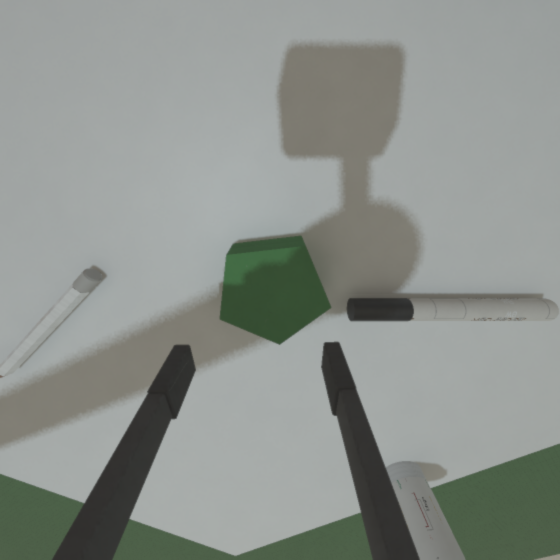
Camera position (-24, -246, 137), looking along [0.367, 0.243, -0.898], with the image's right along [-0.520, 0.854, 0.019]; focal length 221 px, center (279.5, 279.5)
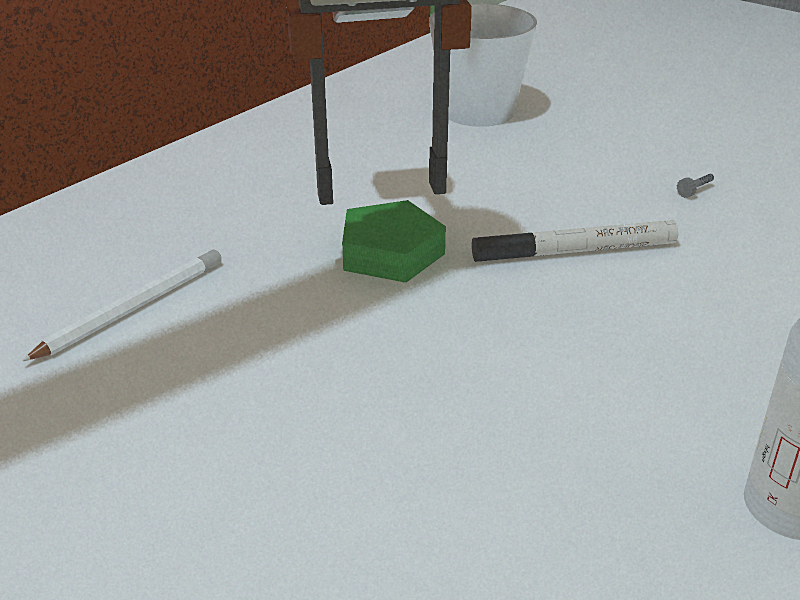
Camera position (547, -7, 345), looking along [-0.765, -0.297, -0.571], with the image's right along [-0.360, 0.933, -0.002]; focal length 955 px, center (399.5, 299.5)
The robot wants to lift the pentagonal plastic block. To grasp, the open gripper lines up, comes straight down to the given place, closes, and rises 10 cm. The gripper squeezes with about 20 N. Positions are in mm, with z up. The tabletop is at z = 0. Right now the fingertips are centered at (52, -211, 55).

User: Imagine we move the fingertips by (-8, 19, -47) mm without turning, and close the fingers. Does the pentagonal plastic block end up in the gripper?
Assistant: No.
